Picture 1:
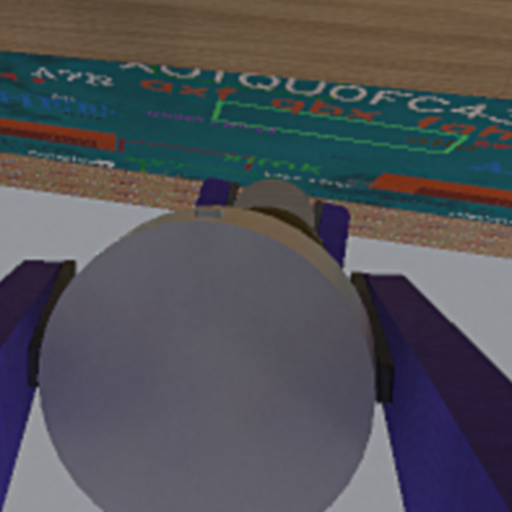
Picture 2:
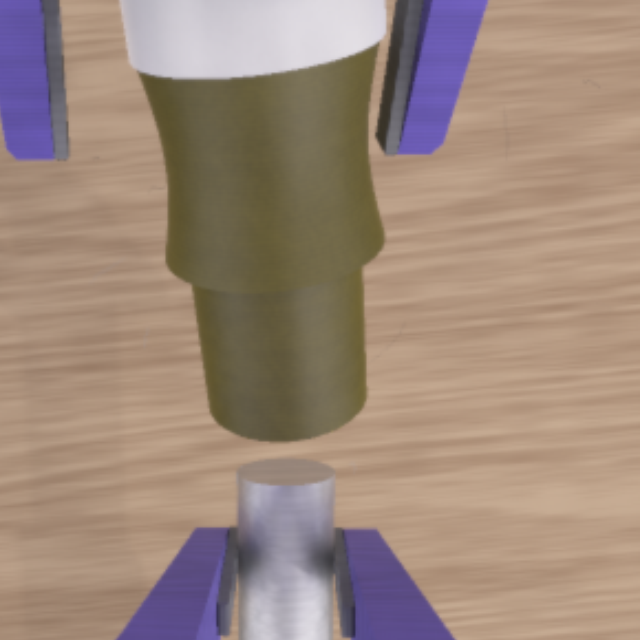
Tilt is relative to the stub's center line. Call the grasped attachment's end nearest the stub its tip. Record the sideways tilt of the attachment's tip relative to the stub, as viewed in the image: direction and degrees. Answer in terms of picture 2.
Right, 4°
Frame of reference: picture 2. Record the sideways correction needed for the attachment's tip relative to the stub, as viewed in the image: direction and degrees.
Left, 4°
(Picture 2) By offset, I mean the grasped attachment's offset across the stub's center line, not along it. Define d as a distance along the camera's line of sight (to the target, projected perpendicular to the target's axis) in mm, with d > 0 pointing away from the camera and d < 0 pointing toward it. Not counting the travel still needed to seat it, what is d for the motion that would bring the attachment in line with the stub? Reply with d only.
11.6
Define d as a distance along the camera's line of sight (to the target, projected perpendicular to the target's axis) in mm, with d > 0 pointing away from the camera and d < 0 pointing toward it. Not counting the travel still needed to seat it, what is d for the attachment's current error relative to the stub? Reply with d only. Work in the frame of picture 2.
-11.6
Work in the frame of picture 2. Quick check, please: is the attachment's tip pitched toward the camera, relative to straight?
No
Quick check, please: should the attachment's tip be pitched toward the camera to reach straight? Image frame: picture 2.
Yes
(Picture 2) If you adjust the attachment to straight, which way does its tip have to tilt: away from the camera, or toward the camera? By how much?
Toward the camera, 20 degrees
